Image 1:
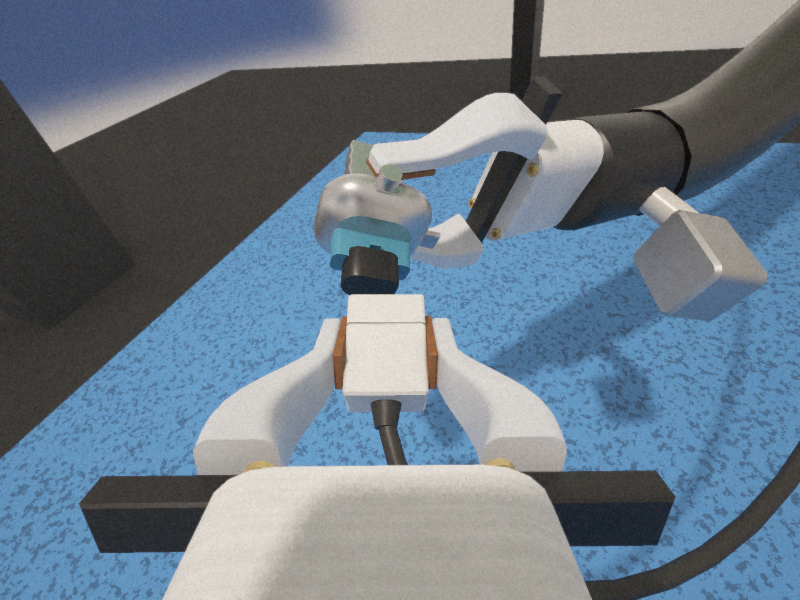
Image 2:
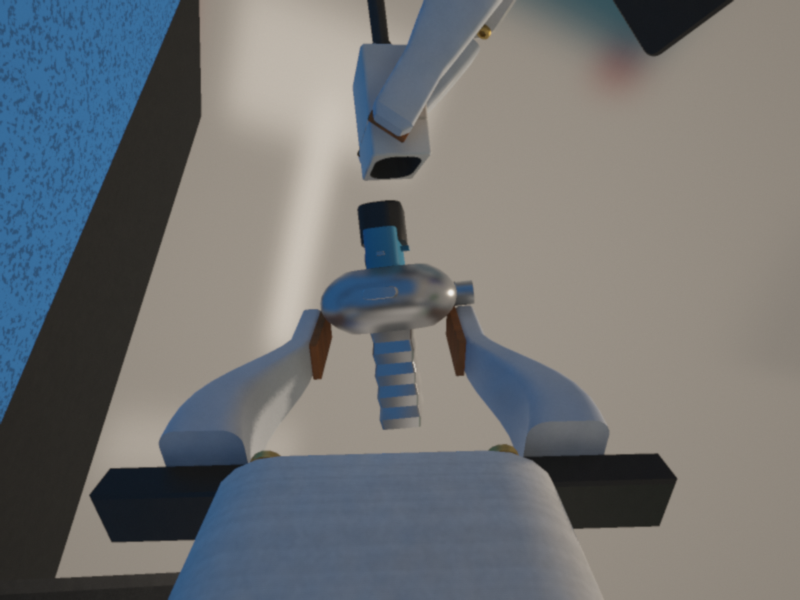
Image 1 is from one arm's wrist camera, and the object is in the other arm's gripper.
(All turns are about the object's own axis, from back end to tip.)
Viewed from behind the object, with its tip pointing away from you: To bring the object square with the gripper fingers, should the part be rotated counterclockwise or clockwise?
clockwise

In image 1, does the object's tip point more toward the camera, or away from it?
toward

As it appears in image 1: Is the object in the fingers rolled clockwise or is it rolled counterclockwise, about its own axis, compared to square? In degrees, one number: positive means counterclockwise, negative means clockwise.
-6
